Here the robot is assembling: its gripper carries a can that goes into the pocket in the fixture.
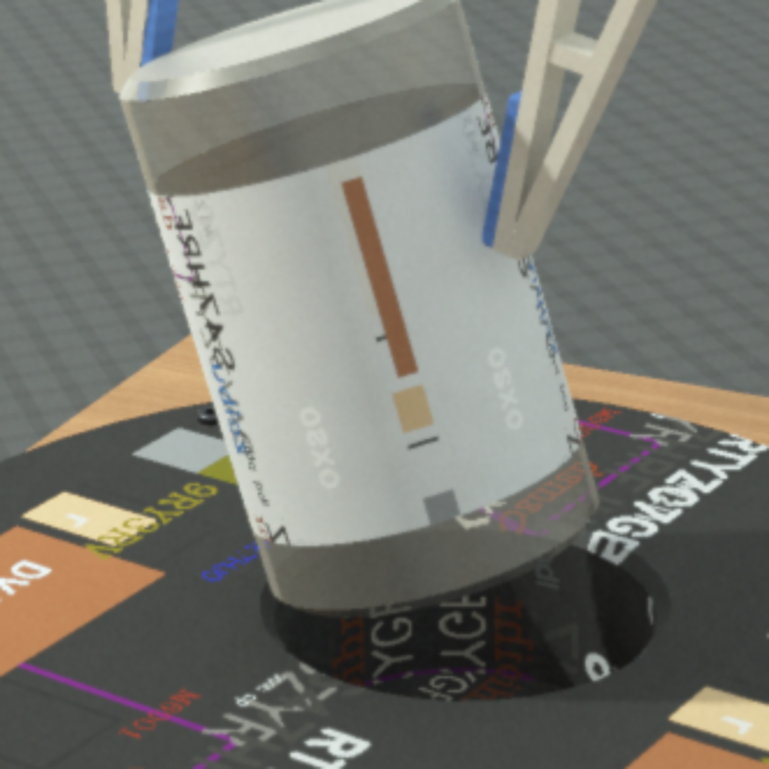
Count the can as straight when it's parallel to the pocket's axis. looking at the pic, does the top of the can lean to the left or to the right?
left
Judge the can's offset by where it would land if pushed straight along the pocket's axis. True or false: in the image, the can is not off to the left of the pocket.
False
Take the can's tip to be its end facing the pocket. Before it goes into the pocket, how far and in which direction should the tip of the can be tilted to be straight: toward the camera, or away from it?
8° away from the camera
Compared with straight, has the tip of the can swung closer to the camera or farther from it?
closer
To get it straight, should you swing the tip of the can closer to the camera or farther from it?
farther
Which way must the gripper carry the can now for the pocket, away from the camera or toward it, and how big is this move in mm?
Away from the camera, 4 mm.
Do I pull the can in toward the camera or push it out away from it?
Push it out away from the camera, 4 mm.
